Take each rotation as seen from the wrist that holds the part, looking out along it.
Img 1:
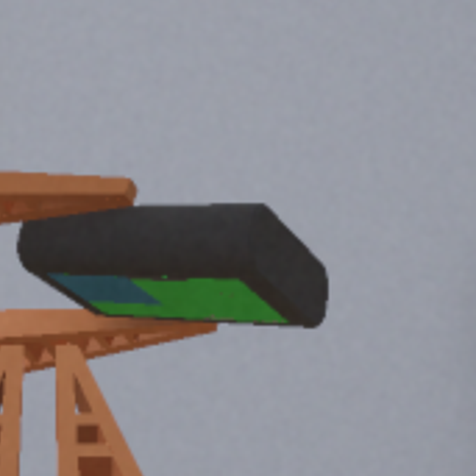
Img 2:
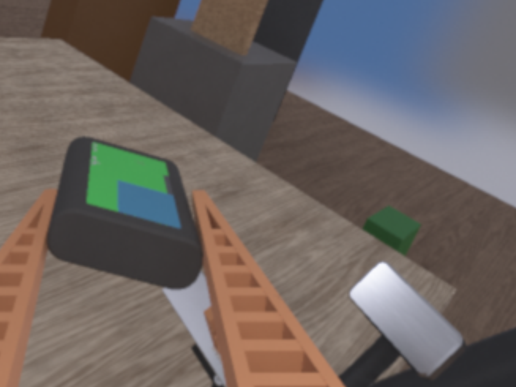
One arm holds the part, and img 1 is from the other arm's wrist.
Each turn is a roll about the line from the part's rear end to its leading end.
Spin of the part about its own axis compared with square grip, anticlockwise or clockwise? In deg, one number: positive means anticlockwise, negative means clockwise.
-17
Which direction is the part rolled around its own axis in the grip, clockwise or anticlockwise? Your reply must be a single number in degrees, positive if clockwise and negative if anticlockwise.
17
